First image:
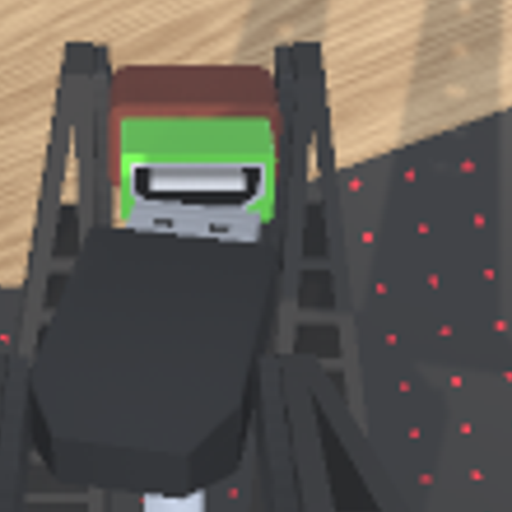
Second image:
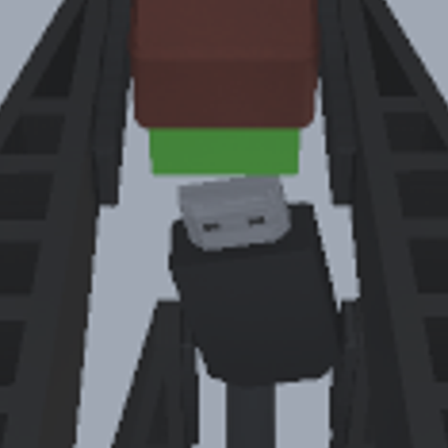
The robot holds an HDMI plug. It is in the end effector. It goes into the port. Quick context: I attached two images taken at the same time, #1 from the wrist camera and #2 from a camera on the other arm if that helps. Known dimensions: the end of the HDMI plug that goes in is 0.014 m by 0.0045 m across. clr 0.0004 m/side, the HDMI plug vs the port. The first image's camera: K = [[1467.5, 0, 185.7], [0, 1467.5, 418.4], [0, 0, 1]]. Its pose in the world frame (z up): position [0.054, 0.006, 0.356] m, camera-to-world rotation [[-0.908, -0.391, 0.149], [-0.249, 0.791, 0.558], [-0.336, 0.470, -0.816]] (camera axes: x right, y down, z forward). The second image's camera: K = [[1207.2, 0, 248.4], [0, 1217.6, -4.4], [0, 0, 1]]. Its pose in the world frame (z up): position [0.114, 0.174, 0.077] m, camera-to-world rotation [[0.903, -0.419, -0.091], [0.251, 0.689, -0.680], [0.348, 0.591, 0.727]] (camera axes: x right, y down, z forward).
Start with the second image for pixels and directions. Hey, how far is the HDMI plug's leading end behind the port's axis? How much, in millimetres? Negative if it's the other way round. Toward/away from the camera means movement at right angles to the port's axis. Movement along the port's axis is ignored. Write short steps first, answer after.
Tip at (227, 190), port at (224, 147)
Gap along the axis ≈ 11.5 mm
Pushed straight in, it lands at (227, 136)
Its miss has a component of 10.6 px away from the viewer
Scale that way ≈ 6.28 px/mm
Offset = 10.6 / 6.28 = 1.7 mm
Answer: 1.7
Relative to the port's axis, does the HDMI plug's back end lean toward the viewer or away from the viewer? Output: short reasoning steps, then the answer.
Tip at (227, 190)
30 mm back along its center line: (268, 325)
If it were straight, that would be at (227, 307)
The difference has a component of 21.3 px toward the viewer
At about 5.97 px/mm, that's 21.3 / 5.97 = 3.6 mm
Its back end leans asin(3.6 / 30) = 7° that way, so its tip points away from the viewer
Answer: toward
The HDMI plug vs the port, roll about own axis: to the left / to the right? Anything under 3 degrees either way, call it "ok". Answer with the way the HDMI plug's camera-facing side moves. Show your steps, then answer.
Across its tip, its midline runs from (176, 197) to (278, 182)
Matched to the port, that would run from (176, 197) to (278, 182)
So it's rolled about 0°
Answer: ok
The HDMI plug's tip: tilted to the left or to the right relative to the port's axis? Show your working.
Tip at (227, 190)
30 mm back along its center line: (268, 325)
If it were straight, that would be at (227, 307)
The difference has a component of 41.1 px to the right
At about 6.62 px/mm, that's 41.1 / 6.62 = 6.2 mm
Its back end leans asin(6.2 / 30) = 12° that way, so its tip points to the left
Answer: left
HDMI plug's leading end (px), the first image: (197, 220)
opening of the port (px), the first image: (197, 188)
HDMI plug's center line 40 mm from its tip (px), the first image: (121, 464)
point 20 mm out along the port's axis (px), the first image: (203, 271)
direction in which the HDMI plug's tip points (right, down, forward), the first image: [0.18, -0.66, 0.73]
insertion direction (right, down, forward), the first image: [-0.03, -0.58, 0.81]
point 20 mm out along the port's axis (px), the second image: (224, 236)
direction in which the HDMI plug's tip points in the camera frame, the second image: [-0.20, -0.77, -0.61]
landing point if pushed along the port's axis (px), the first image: (194, 175)
